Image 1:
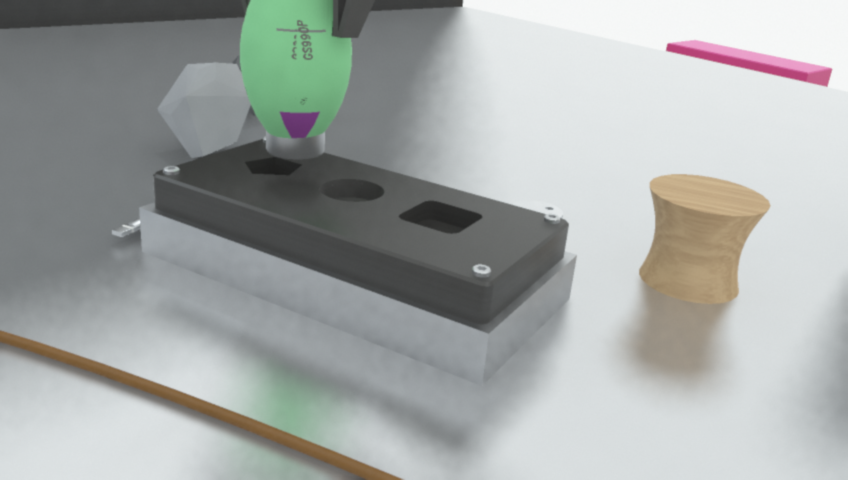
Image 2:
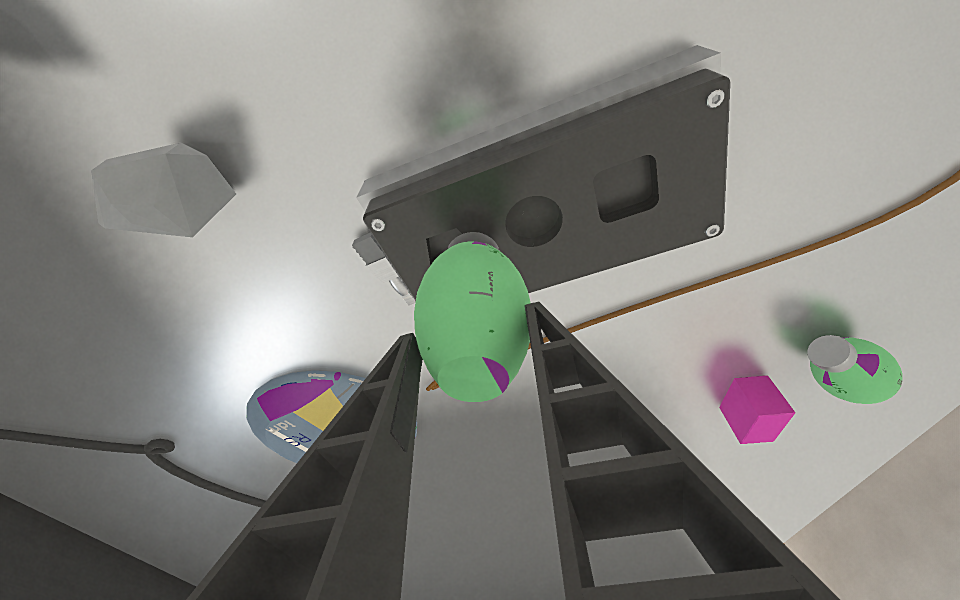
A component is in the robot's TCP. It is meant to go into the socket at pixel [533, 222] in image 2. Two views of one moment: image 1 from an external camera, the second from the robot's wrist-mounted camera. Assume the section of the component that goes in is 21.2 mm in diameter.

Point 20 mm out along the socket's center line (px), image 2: (541, 250)
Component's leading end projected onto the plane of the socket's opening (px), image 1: (295, 172)
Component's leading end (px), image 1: (295, 150)
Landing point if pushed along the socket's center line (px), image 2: (472, 242)
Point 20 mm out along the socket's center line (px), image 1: (354, 135)
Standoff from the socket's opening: 8.4 mm
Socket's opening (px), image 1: (352, 189)
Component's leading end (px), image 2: (473, 254)
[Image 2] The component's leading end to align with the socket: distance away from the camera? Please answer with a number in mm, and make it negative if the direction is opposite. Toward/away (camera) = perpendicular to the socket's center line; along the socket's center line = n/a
-5.0
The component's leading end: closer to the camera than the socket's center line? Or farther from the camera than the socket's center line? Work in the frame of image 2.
Farther
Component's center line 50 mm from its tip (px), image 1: (297, 10)
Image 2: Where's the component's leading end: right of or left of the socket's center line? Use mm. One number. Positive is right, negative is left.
-25.7
